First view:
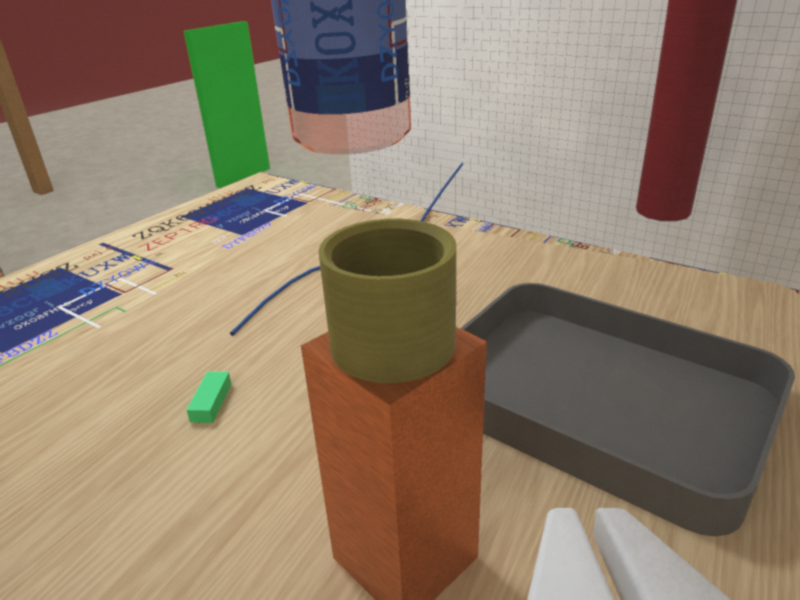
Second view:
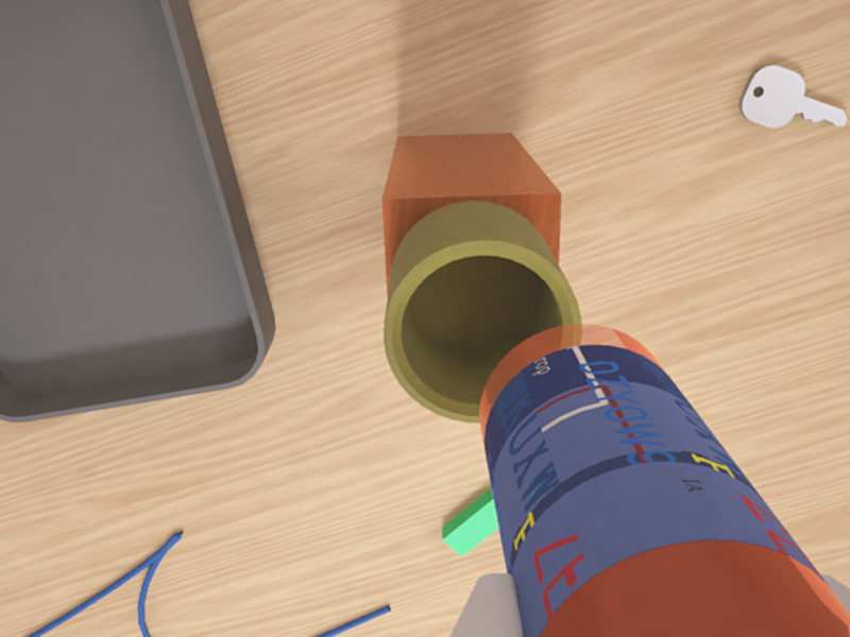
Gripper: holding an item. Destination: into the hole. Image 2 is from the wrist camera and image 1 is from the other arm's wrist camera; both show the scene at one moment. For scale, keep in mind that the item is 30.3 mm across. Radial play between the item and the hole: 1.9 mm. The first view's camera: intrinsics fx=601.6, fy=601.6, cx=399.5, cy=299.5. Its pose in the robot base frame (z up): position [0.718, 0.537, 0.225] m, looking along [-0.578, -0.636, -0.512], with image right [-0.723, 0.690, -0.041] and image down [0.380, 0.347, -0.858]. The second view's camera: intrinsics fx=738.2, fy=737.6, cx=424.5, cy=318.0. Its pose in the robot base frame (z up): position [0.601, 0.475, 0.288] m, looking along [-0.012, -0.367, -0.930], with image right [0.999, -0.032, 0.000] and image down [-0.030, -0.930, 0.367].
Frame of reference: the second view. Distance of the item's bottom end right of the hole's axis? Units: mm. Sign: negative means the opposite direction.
12.1
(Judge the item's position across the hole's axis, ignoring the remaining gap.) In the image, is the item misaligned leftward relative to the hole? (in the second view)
No
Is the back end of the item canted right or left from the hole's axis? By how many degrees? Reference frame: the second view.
right, 1°
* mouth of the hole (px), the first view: (387, 245)
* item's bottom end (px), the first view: (352, 137)
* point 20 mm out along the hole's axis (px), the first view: (383, 181)
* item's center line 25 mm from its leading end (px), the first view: (342, 31)
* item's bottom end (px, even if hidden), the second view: (571, 406)
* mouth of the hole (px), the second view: (482, 336)
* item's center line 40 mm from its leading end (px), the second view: (646, 576)
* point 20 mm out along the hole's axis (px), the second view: (490, 378)
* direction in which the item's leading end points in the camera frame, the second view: [-0.02, -0.36, 0.93]
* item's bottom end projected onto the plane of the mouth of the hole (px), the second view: (539, 323)
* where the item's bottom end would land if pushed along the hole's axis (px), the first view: (362, 261)
